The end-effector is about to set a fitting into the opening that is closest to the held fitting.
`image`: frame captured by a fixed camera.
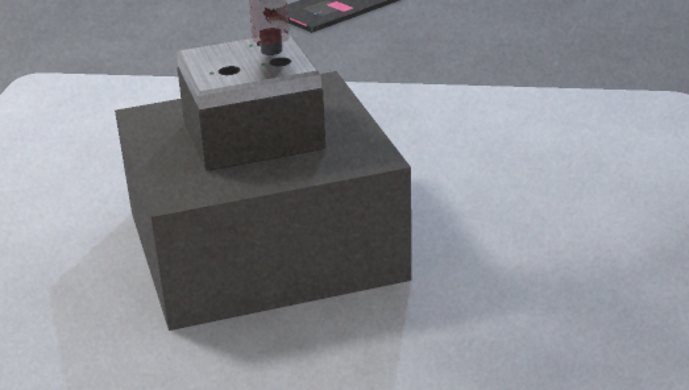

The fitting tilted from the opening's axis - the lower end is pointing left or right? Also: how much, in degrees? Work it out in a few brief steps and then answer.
Lower end at (271, 51)
20 mm back along its center line: (268, 7)
If it were straight, that would be at (268, 8)
The difference has a component of 0.2 px left
At about 2.31 px/mm, that's 0.2 / 2.31 = 0.1 mm
Its top leans asin(0.1 / 20) = 0° that way
So: 0 degrees

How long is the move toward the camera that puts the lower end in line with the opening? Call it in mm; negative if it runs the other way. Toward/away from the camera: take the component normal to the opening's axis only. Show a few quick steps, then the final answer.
Lower end at (271, 51), opening at (280, 61)
Gap along the axis ≈ 2.0 mm
Pushed straight in, it lands at (272, 56)
Its miss has a component of 6.2 px away from the camera
Scale that way ≈ 0.9 px/mm
Offset = 6.2 / 0.9 = 6.9 mm
So: 6.9

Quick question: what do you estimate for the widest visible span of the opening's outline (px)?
23 px

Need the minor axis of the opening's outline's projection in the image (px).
9 px

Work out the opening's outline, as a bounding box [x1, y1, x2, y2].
[269, 57, 291, 66]

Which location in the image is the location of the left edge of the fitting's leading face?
(261, 52)

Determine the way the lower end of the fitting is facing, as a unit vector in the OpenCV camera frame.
[0.08, 0.85, 0.51]

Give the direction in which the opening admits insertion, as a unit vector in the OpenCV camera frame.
[0.08, 0.81, 0.58]
